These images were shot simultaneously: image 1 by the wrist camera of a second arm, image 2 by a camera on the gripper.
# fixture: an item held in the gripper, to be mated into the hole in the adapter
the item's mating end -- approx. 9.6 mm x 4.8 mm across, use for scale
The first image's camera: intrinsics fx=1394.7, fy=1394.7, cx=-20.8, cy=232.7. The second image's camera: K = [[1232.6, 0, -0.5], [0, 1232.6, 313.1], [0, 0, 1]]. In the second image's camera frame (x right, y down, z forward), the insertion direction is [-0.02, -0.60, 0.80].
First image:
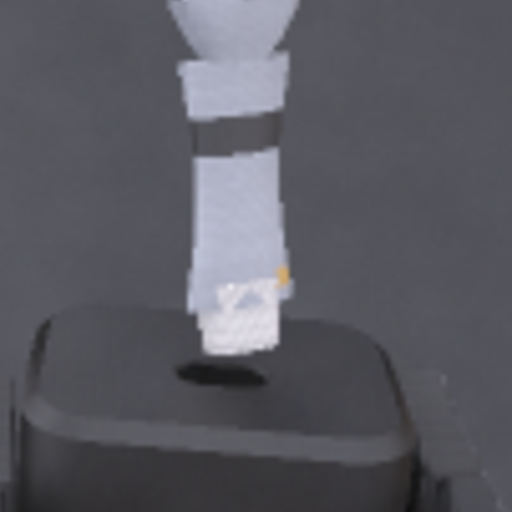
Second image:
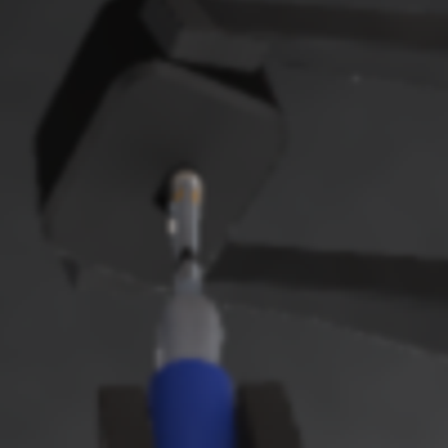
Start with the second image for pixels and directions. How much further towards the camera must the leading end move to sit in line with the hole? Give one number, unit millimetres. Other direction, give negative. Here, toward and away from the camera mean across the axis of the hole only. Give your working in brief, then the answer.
The second image: leading end at (184, 192), hole at (176, 189)
The first image: leading end at (241, 345), hole at (221, 374)
Let g be the gap along the axis, d the offset away from the second image's camera, and s the offset to the right in the second image
s ≈ 1.3 mm
In the second image it looks 0.9 mm out along the axis: 0.53 g + 0.85 d = 0.9
In the first image it looks 3.7 mm out along the axis: 0.9 g - 0.3 d - 0.3 s = 3.7
Solving: g = 4.1 mm, d = -1.5 mm
Answer: -1.5

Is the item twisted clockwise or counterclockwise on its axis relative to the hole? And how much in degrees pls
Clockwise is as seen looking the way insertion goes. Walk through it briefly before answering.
Across its leading end, its midline runs from (171, 192) to (196, 193)
Matched to the hole, that would run from (173, 187) to (194, 197)
So it's rolled about 25° counterclockwise
Answer: 25° counterclockwise

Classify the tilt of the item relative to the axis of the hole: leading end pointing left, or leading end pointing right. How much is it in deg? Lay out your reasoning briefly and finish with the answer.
Leading end at (184, 192)
50 mm back along its center line: (189, 375)
If it were straight, that would be at (227, 361)
The difference has a component of 41.0 px left
At about 6.53 px/mm, that's 41.0 / 6.53 = 6.3 mm
Its rear end leans asin(6.3 / 50) = 7° that way, so its leading end points right
Answer: 7° right

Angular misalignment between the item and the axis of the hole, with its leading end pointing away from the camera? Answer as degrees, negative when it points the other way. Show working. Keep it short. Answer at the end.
Leading end at (184, 192)
50 mm back along its center line: (189, 375)
If it were straight, that would be at (227, 361)
The difference has a component of 6.2 px farther from the camera
At about 4.92 px/mm, that's 6.2 / 4.92 = 1.3 mm
Its rear end leans asin(1.3 / 50) = 1° that way, so its leading end points closer to the camera
Answer: -1

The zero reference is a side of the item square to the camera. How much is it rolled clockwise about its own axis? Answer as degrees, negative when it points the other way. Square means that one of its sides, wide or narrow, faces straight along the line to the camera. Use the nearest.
6
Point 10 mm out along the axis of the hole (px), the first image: (228, 297)
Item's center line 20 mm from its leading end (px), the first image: (237, 180)
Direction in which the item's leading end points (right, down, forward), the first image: [0.07, 0.96, 0.26]
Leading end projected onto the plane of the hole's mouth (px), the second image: (181, 181)
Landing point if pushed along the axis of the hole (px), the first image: (238, 375)
